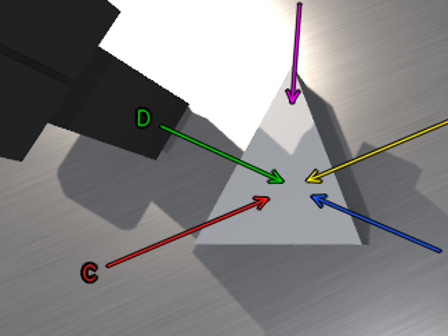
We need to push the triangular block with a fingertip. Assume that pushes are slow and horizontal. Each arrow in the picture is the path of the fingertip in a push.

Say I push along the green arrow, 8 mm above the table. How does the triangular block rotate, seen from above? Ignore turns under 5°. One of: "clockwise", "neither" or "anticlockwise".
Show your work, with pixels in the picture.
The push goes from (160, 126) to (281, 181).
In the picture, it goes mostly right.
The center of mass is at (291, 184).
The push's line passes through the center of mass.
Pushing right, through the center of mass, slides it with almost no turn.
Answer: neither
